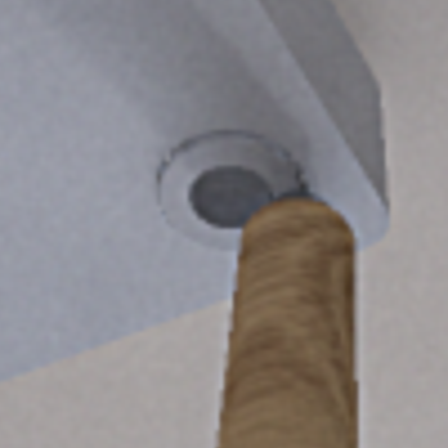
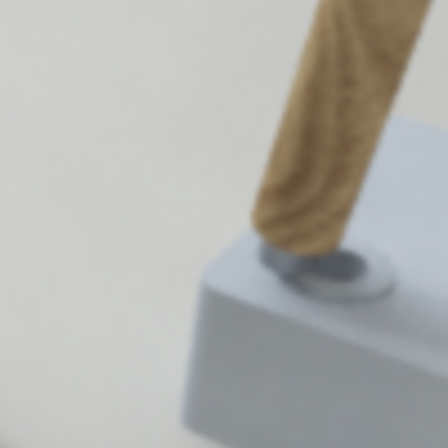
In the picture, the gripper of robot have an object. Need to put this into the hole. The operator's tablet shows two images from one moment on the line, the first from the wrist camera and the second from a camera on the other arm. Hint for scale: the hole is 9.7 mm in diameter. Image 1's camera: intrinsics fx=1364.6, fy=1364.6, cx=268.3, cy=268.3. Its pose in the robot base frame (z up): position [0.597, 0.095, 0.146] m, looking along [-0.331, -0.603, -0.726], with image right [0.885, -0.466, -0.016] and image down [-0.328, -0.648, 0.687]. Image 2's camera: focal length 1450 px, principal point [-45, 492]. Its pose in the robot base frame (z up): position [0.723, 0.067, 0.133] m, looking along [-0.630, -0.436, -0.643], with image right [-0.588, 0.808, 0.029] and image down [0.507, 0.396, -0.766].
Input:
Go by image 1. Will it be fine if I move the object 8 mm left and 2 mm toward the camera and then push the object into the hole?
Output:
Not yet. Swing the object's back end 8° away from the camera, pivoting on its tip. Then make that move, and guide it straight in.

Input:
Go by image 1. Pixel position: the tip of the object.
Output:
[299, 219]

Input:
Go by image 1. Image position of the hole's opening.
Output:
[230, 197]

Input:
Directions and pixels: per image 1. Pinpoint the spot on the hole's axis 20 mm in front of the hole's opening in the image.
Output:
[223, 322]

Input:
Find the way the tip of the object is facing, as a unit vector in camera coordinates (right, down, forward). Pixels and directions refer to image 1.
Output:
[0.05, -0.58, 0.81]

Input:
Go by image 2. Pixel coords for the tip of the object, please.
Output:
[285, 259]

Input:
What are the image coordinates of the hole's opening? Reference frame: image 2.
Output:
[335, 263]

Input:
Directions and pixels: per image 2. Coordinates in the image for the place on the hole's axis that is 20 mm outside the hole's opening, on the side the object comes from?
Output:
[365, 134]

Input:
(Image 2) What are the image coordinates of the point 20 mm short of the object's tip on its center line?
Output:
[327, 136]

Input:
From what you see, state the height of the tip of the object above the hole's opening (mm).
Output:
2 mm

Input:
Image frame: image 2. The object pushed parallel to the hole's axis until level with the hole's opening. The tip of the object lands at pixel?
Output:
[283, 269]

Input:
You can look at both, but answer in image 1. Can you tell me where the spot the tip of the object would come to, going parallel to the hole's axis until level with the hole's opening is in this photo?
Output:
[299, 210]

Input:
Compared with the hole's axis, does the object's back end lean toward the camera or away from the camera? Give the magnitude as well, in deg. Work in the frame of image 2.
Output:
Toward, 4°
